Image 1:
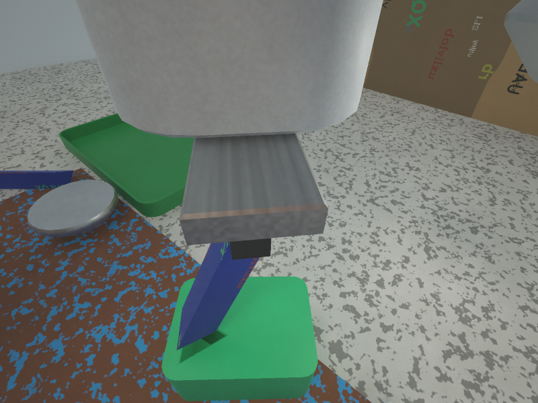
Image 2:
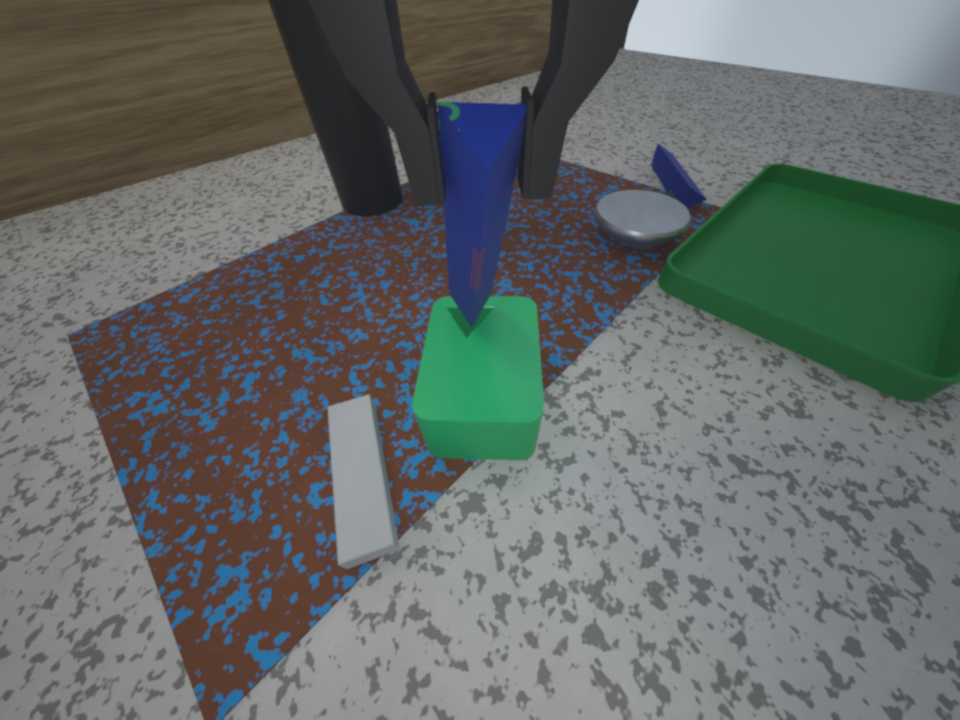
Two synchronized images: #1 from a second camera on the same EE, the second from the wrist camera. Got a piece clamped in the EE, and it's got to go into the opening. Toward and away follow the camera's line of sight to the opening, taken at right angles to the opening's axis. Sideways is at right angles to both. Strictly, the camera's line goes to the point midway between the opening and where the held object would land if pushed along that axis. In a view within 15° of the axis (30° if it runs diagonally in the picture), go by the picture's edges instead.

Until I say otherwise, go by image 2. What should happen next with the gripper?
Tilt the piece's top 4 degrees left and 25 degrees away from the camera, pivoting on its tip. Roll it 6 degrees clockwise, as seen from its top. Shift the piece 2 mm left and 3 mm toward the camera. Then guide it straight in.

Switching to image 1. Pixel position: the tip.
[192, 329]

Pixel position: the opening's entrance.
[198, 335]

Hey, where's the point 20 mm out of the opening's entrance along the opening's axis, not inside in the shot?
[191, 318]

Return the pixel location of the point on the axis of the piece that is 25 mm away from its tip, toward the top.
[205, 302]

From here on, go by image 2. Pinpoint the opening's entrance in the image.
[468, 316]

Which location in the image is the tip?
[470, 304]

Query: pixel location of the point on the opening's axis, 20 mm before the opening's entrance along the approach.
[466, 286]

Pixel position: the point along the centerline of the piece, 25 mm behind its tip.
[472, 282]

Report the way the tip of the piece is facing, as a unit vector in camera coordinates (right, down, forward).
[-0.06, 0.26, 0.96]

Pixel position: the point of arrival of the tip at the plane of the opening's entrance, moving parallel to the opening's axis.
[471, 312]

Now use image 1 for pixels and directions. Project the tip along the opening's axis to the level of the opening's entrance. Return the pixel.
[193, 333]

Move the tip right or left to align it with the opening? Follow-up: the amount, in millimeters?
2 mm right

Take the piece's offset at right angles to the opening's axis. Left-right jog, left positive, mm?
-2 mm
